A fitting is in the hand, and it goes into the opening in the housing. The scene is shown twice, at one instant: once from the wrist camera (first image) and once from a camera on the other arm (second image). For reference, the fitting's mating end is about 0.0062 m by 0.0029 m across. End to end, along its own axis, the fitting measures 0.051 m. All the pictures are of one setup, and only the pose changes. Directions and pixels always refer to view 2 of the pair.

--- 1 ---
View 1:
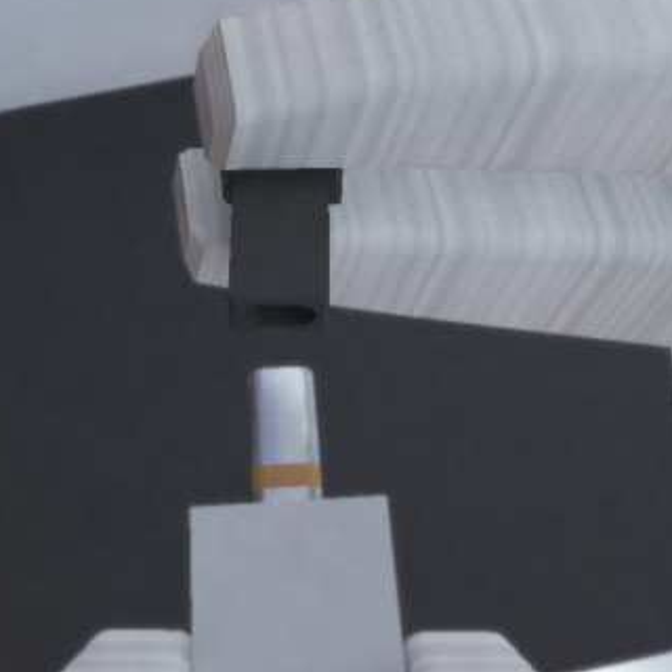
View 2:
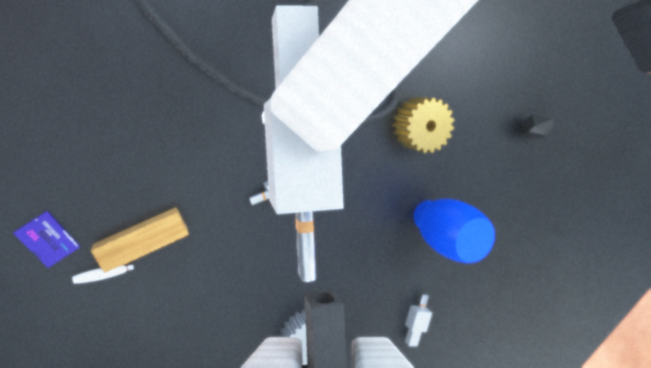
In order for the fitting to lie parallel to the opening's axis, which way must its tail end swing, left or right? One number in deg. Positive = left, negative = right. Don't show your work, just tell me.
-1
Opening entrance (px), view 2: [323, 297]
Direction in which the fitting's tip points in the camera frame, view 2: [0.04, 0.99, 0.10]

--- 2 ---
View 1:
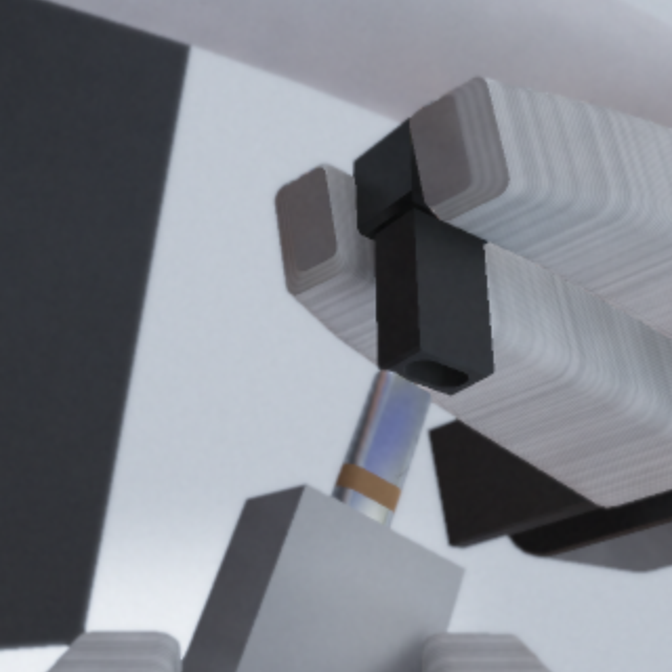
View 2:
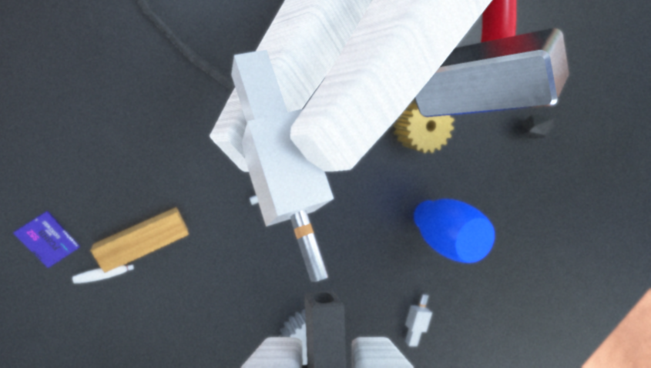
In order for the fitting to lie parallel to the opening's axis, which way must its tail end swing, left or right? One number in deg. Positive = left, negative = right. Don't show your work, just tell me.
-16
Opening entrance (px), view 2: [323, 297]
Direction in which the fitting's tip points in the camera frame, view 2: [0.32, 0.94, -0.15]

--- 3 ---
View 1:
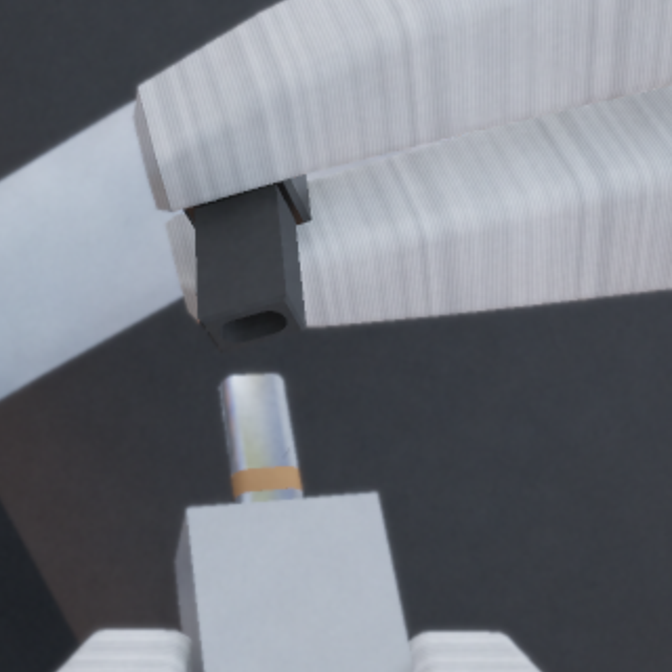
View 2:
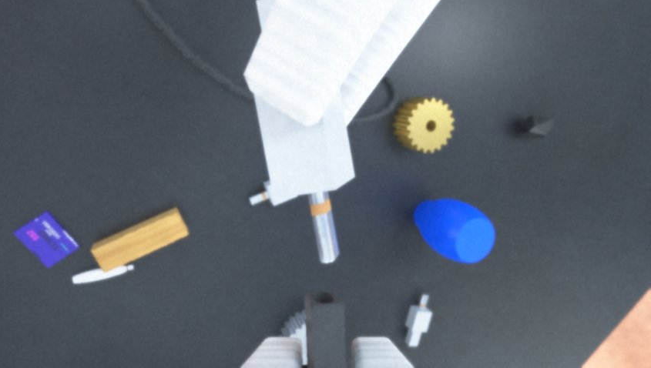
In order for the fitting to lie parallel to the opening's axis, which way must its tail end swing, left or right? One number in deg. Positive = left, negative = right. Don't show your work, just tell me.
-8
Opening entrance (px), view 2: [323, 297]
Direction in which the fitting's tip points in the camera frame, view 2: [0.17, 0.98, 0.09]

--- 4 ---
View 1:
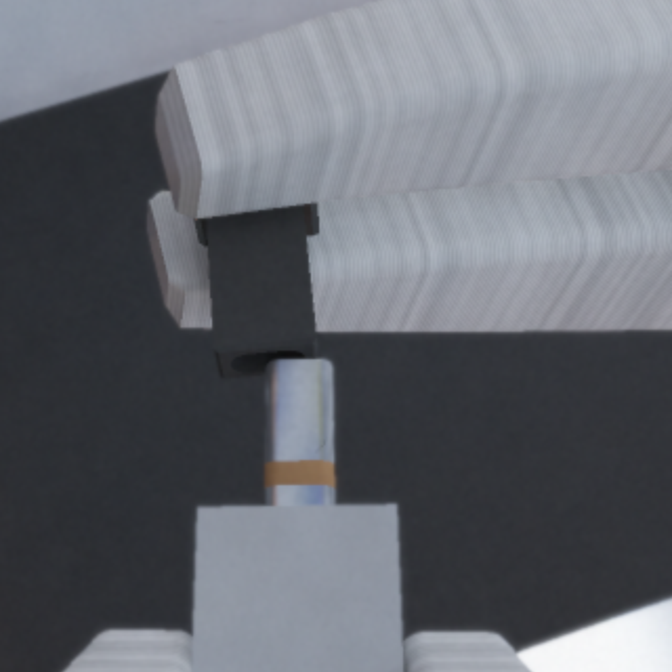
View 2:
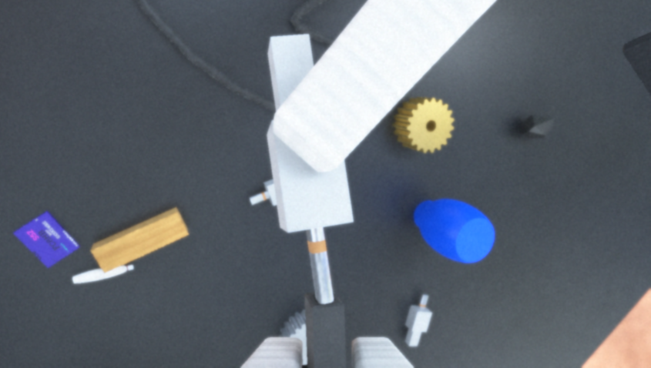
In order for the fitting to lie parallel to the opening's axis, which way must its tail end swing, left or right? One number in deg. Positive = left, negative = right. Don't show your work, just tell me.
-6
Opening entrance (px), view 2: [323, 297]
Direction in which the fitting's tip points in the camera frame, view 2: [0.15, 0.99, -0.04]

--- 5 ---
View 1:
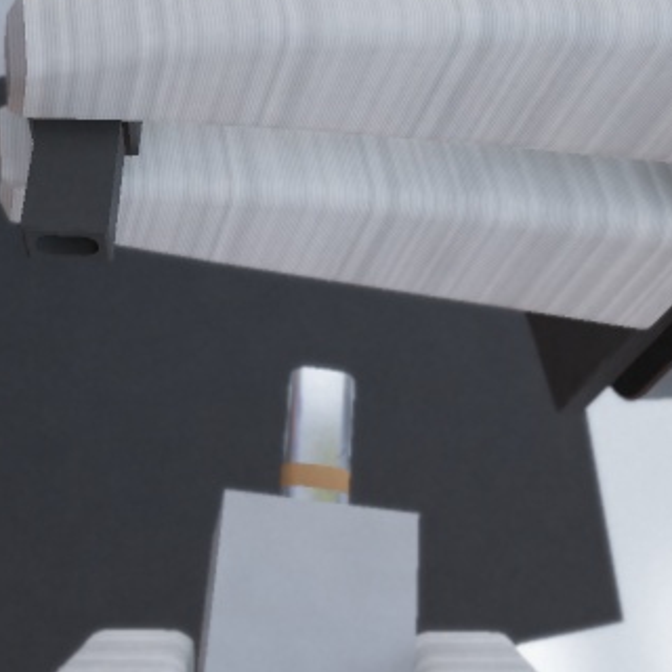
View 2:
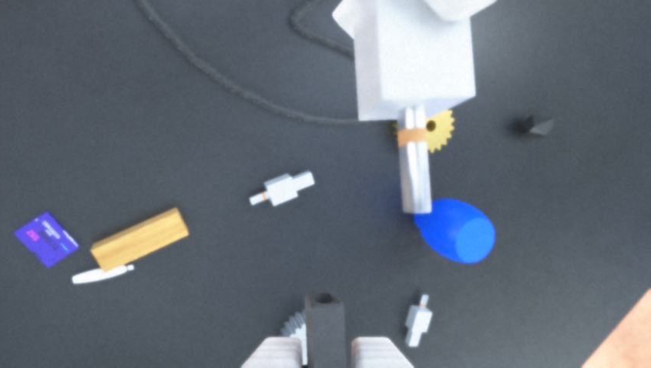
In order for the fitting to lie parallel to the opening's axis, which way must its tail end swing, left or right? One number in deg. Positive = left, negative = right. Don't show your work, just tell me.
-2
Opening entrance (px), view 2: [323, 297]
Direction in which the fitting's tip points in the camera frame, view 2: [0.06, 1.00, -0.04]
